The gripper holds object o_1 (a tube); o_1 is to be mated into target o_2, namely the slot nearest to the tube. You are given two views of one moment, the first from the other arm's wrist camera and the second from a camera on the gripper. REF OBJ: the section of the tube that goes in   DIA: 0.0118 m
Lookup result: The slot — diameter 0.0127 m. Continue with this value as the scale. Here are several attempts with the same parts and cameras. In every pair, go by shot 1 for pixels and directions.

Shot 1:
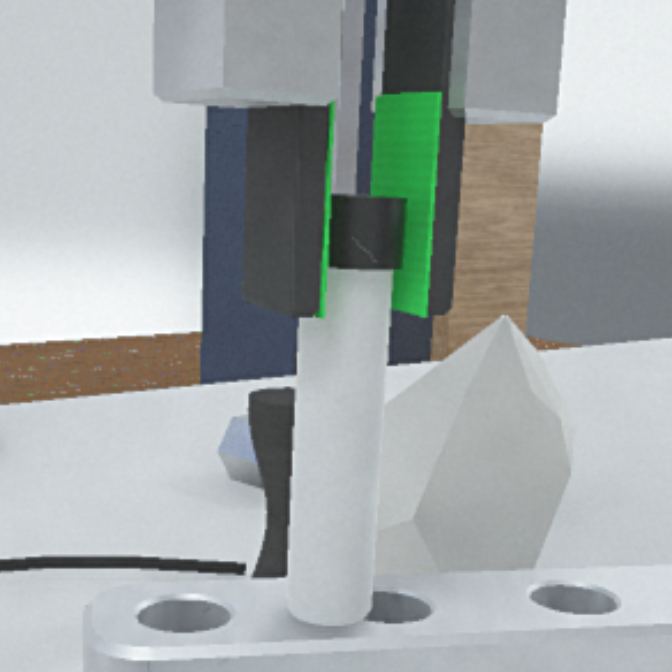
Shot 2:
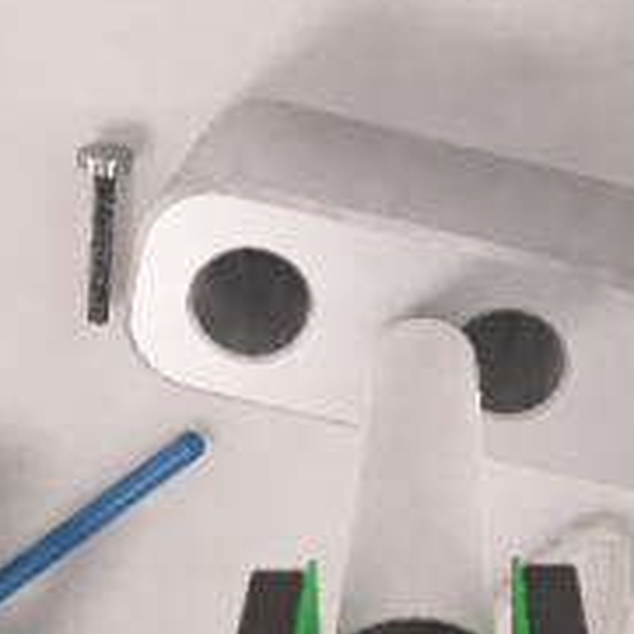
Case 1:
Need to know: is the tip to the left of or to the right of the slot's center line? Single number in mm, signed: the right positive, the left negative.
-8.2
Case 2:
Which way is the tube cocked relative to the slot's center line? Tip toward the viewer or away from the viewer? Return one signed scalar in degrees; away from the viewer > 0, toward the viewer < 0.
0
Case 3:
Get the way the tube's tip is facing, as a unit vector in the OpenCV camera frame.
[-0.05, 0.97, 0.22]

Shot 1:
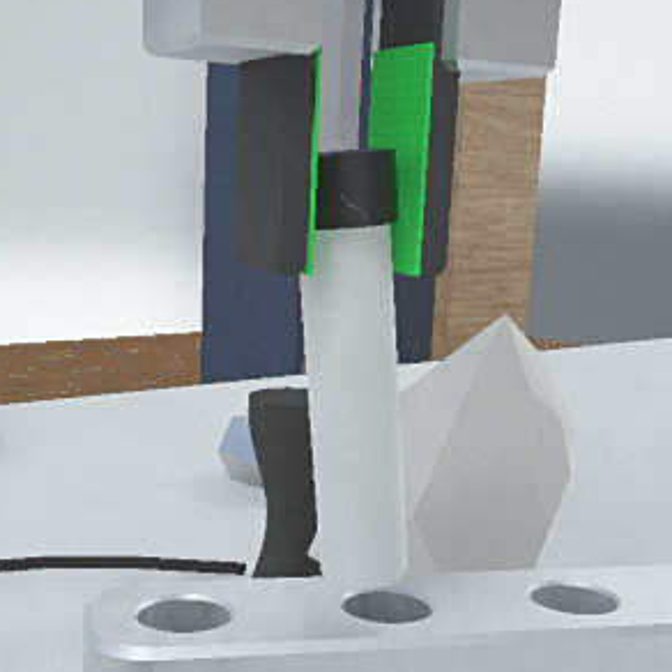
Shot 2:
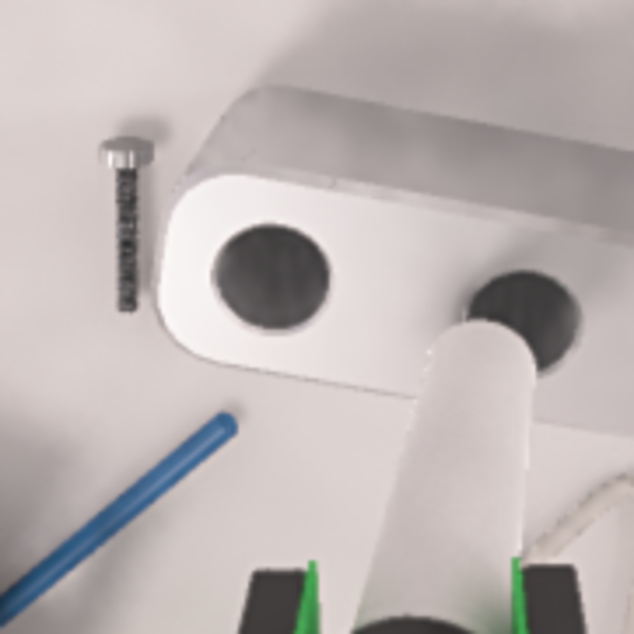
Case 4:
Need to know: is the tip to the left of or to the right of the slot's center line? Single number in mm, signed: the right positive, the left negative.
-3.3
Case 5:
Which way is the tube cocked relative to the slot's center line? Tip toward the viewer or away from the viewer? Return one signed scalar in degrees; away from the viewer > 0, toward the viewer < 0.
3
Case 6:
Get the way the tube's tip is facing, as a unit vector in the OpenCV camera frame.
[0.06, 0.96, 0.27]
